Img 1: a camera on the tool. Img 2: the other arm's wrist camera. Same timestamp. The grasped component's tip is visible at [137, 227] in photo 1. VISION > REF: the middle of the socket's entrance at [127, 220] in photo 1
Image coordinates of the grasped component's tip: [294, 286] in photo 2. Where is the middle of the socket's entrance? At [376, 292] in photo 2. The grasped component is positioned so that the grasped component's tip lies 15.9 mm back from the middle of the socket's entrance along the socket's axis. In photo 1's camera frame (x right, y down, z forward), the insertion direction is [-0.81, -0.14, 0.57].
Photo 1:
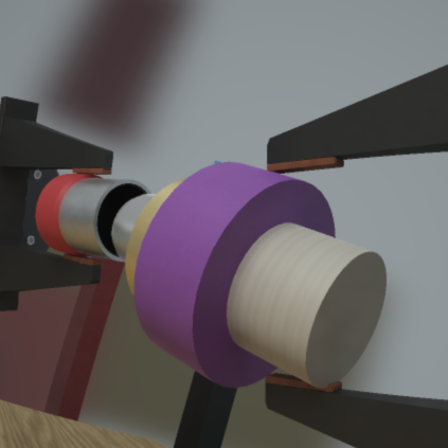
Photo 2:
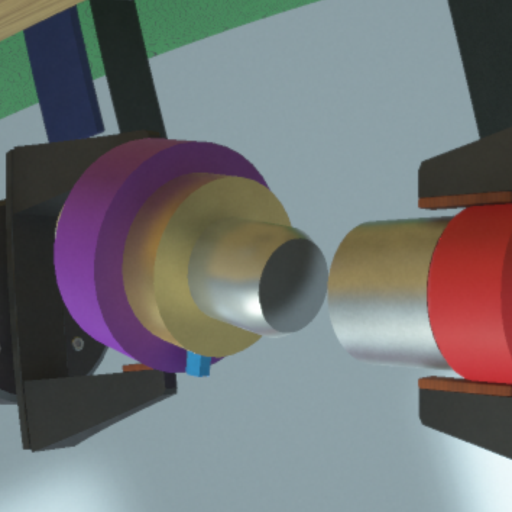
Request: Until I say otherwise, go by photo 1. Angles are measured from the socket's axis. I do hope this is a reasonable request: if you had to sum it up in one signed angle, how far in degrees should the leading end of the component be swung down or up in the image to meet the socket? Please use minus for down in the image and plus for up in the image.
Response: -10°
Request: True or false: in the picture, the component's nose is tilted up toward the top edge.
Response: True
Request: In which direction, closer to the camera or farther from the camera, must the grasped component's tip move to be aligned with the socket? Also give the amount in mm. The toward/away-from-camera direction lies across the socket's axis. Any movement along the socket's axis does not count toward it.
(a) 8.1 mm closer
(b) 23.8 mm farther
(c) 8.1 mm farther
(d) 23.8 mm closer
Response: c
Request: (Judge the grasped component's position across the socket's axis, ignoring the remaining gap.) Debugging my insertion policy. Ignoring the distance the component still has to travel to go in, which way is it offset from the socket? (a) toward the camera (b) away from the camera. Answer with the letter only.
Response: a
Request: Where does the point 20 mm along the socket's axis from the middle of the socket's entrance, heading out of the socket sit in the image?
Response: [164, 225]
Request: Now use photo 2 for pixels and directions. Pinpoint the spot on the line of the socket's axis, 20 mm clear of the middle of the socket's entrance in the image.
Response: [308, 292]
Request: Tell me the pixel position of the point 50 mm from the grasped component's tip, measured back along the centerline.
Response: [165, 250]
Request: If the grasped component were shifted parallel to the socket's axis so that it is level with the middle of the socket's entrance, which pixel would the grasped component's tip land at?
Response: [350, 286]
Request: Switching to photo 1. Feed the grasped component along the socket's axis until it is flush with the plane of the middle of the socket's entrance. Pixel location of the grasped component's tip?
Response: [108, 223]
